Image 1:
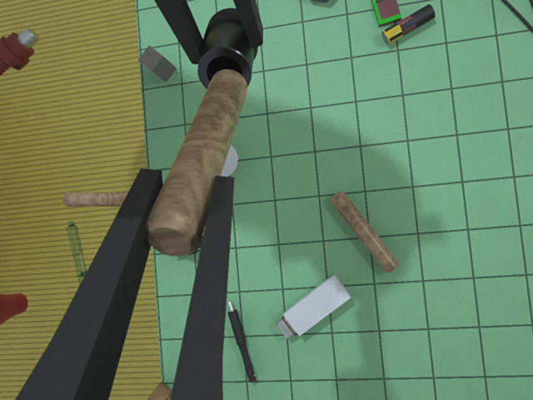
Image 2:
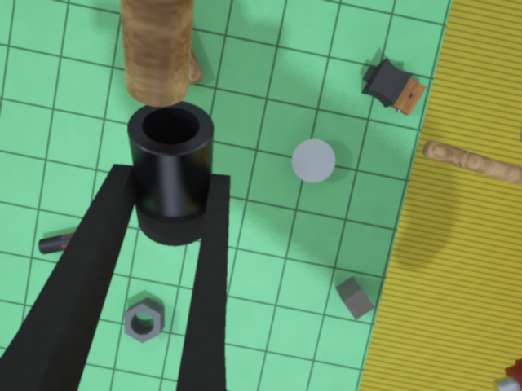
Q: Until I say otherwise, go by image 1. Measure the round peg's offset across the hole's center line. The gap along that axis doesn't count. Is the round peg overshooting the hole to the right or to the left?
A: right
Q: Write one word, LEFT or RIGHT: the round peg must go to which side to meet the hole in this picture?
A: LEFT
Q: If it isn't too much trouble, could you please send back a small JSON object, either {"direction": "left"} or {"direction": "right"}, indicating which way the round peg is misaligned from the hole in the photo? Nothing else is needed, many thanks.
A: {"direction": "right"}
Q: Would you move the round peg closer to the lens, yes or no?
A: No
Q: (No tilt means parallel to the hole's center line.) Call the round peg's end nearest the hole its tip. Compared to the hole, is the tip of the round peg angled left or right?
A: Right.
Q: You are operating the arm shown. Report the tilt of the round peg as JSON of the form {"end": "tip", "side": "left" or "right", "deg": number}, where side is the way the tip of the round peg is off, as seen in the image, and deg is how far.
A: {"end": "tip", "side": "right", "deg": 5}
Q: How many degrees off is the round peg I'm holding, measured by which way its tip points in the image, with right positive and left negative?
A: 5°
